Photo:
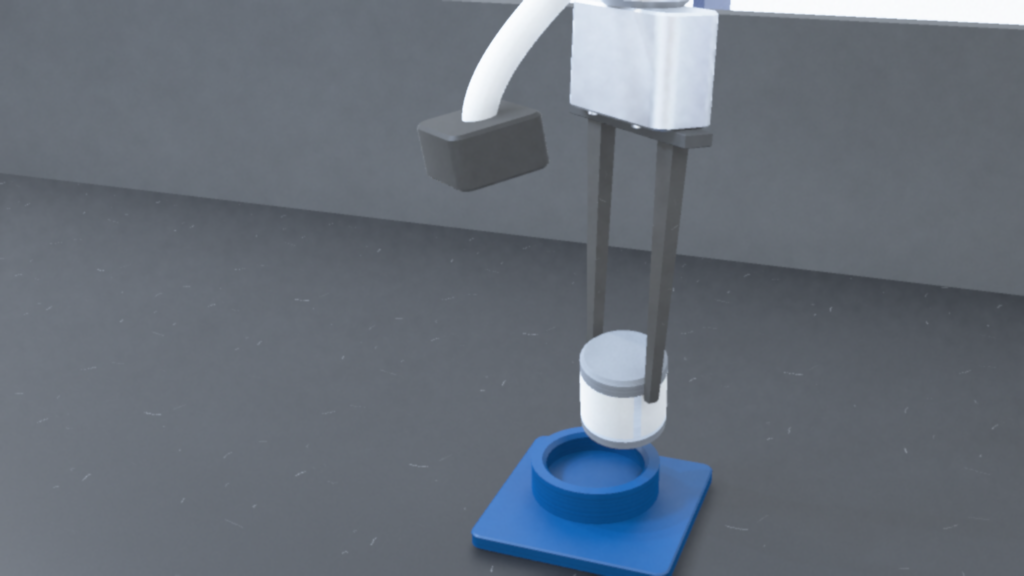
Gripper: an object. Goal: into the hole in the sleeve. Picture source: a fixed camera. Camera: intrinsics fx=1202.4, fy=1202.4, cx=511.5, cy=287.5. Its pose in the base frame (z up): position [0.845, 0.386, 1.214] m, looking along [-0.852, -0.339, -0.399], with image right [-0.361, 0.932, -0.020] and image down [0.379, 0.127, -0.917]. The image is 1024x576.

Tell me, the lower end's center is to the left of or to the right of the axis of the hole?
Right

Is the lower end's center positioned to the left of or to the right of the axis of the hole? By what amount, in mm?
13 mm right

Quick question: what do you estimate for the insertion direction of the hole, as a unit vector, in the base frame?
[0.00, 0.00, -1.00]

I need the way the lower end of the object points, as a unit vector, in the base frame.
[-0.22, -0.05, -0.97]

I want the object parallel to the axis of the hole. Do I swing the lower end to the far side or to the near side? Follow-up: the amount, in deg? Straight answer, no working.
13.0 degrees to the near side

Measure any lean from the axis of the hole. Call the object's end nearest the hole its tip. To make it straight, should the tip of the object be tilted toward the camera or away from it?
The tip should be tilted 13.0° toward the camera.

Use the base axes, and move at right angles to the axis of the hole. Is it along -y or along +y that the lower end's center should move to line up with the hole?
-y

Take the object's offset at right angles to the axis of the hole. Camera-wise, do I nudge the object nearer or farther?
nearer

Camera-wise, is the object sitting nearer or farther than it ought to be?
farther

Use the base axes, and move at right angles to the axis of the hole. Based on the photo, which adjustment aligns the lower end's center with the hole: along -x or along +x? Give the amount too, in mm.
13 mm +x

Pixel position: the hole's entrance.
(595, 458)

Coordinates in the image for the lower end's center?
(623, 422)

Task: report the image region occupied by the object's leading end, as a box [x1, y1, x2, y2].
[585, 397, 661, 448]

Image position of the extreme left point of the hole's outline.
(546, 457)

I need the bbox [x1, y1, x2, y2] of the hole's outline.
[546, 433, 644, 485]

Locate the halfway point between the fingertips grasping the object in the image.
(621, 383)

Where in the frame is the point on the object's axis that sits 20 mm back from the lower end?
(623, 391)

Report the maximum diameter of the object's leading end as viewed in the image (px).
76

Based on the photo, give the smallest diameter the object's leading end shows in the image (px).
51

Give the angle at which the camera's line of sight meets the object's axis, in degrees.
47.1

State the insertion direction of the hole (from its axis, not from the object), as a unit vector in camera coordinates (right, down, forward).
[0.02, 0.92, 0.40]

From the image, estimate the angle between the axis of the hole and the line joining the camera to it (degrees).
58.4

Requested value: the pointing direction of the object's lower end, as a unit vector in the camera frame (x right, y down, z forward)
[0.05, 0.80, 0.59]

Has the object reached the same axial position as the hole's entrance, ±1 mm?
No

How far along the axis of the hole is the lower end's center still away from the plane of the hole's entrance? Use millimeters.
15 mm

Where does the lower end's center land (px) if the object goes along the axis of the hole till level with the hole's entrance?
(622, 448)

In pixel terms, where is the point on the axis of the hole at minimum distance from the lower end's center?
(595, 432)

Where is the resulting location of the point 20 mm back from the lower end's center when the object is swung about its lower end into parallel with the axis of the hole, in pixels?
(624, 386)
